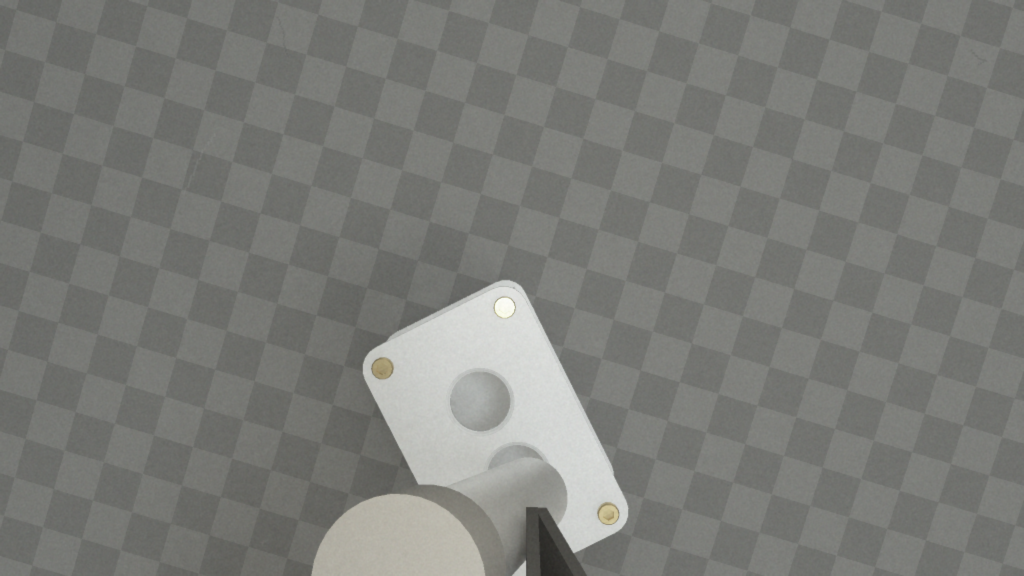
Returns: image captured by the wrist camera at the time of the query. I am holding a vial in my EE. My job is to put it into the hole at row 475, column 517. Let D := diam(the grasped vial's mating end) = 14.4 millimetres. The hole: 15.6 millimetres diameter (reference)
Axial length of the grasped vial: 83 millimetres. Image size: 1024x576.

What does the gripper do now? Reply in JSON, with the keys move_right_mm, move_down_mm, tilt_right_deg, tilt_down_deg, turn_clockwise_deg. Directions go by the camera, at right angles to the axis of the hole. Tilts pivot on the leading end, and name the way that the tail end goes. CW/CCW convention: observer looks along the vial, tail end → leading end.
{"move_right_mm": -2.3, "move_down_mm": 13.2, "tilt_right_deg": 9, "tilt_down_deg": 10, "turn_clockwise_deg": 0}

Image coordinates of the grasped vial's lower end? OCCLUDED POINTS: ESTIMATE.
(529,497)

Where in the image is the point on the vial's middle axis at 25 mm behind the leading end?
(505,513)

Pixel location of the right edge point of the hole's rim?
(547,475)

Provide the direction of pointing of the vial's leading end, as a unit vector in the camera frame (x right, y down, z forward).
[0.16, 0.13, 0.98]

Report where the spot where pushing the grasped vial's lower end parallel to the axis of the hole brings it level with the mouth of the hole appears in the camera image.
(526,424)

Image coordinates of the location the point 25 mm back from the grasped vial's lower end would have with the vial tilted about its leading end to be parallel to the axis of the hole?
(531,541)
